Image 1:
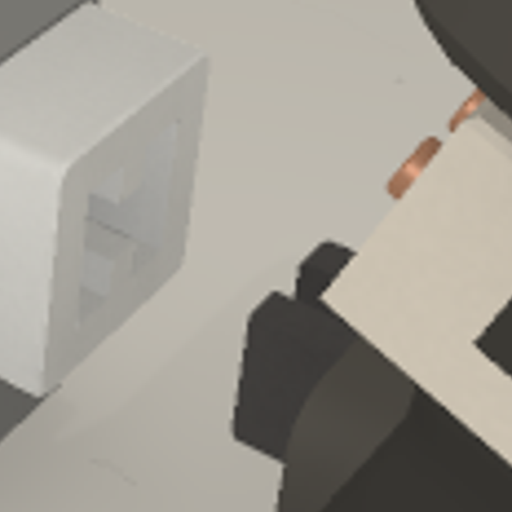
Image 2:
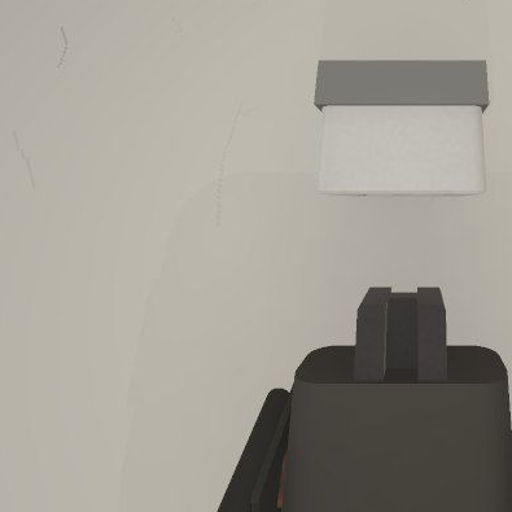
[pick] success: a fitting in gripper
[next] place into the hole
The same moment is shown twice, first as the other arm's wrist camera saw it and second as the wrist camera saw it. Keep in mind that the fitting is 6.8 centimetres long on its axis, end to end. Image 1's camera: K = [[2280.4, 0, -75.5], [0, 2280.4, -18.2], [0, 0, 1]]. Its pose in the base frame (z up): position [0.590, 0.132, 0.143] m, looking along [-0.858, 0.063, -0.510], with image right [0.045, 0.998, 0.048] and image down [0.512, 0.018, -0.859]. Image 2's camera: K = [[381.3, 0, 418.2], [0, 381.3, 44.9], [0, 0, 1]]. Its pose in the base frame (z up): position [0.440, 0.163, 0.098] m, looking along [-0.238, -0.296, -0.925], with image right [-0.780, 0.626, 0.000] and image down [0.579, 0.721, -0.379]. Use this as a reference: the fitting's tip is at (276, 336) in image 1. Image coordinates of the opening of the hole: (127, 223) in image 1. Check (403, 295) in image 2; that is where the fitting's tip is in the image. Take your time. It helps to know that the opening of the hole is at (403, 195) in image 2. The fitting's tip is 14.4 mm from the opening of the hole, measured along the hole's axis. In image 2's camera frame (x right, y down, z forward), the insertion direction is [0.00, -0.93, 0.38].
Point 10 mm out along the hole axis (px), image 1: (233, 272)
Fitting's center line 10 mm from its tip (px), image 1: (390, 389)
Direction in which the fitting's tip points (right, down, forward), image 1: [-0.81, -0.34, 0.49]
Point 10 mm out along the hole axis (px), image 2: (402, 266)
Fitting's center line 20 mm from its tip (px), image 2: (401, 467)
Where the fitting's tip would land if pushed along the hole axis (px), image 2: (404, 195)
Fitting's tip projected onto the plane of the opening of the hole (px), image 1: (122, 264)
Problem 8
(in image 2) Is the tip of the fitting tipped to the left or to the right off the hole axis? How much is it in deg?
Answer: 0°
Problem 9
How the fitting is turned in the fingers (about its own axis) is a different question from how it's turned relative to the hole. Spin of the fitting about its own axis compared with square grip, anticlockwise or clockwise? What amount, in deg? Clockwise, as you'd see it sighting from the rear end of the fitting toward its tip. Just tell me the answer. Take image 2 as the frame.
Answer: 0°
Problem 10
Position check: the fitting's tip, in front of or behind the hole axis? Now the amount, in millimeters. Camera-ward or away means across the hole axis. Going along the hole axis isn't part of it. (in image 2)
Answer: Behind, 4.3 mm
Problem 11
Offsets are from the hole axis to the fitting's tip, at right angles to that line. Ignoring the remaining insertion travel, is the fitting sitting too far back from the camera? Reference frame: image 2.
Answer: Yes.
